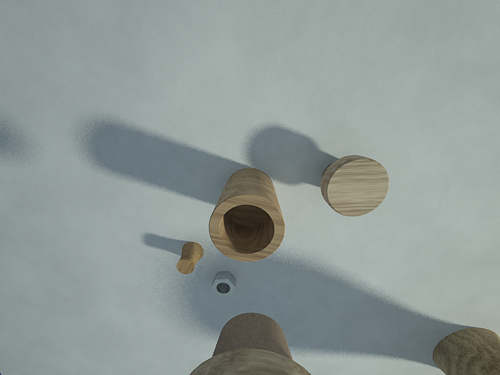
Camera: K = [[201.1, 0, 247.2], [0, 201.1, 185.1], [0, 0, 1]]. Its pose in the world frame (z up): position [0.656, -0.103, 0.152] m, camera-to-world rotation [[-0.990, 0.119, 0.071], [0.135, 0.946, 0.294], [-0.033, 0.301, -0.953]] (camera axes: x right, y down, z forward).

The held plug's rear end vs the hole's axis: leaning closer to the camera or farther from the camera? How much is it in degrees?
closer, 9 degrees
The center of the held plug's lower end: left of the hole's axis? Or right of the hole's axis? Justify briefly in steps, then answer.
Leading end at (252, 342), hole at (246, 230)
Gap along the axis ≈ 40.3 mm
Pushed straight in, it lands at (253, 266)
Its miss has a component of 7.7 px right
Scale that way ≈ 1.87 px/mm
Offset = 7.7 / 1.87 = 4.1 mm
Answer: right
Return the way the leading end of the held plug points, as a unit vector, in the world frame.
[0.02, 0.16, -0.99]
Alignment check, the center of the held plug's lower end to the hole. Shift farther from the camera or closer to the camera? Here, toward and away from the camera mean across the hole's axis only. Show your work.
Leading end at (252, 342), hole at (246, 230)
Gap along the axis ≈ 40.3 mm
Pushed straight in, it lands at (253, 266)
Its miss has a component of 35.6 px farther from the camera
Scale that way ≈ 1.61 px/mm
Offset = 35.6 / 1.61 = 22.1 mm
Answer: closer
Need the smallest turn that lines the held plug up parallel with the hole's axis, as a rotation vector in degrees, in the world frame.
[-9, 1, 0]
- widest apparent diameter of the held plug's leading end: 66 px
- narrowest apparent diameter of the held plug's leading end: 58 px
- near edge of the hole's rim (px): (247, 204)
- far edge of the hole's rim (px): (245, 253)
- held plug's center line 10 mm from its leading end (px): (251, 371)
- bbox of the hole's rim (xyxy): [219, 204, 274, 253]
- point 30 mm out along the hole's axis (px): (243, 271)
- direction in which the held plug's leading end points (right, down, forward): [0.03, -0.14, 0.99]
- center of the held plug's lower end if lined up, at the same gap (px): (242, 293)
